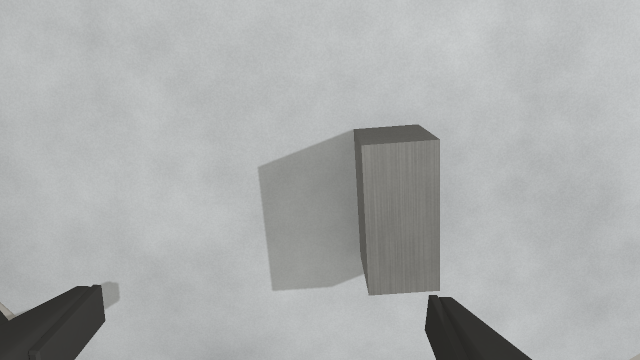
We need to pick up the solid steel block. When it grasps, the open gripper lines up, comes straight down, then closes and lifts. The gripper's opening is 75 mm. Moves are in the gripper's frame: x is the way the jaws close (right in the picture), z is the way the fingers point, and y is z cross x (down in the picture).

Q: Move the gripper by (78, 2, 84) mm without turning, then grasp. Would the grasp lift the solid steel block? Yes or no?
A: No

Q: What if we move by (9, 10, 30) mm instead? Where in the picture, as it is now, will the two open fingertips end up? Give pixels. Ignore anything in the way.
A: (185, 277) and (429, 285)

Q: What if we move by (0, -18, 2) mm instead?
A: (100, 225) and (432, 235)
